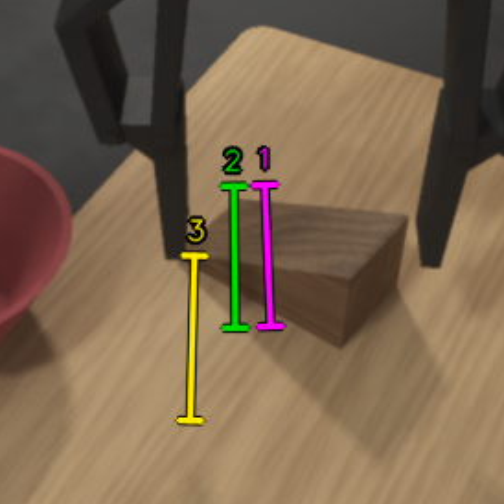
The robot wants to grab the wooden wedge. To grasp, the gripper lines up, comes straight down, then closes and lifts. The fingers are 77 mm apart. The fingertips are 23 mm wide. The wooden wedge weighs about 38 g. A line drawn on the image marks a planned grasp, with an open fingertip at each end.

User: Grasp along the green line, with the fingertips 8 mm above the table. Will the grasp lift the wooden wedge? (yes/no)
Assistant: no
